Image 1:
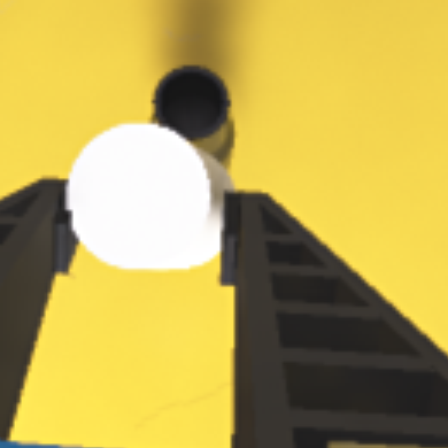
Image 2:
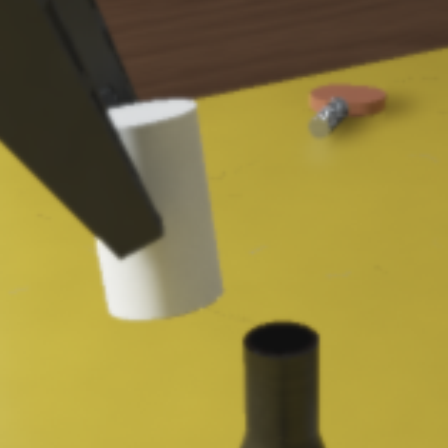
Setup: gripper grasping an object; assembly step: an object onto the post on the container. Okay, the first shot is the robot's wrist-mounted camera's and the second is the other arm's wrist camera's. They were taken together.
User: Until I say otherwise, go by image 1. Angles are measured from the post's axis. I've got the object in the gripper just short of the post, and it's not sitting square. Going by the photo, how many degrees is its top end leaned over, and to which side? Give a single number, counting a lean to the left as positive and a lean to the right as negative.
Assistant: 9°
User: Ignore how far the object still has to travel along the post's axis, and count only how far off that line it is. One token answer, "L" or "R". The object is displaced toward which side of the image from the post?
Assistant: L
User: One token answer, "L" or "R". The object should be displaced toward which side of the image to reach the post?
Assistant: R
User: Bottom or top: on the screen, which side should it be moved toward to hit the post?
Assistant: top
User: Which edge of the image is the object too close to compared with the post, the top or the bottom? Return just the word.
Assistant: bottom
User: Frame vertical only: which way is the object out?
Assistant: Toward the bottom
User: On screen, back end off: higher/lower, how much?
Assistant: Lower, 5°
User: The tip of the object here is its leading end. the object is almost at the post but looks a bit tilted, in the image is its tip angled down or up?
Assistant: its tip is angled up.
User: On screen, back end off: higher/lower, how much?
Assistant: Lower, 5°
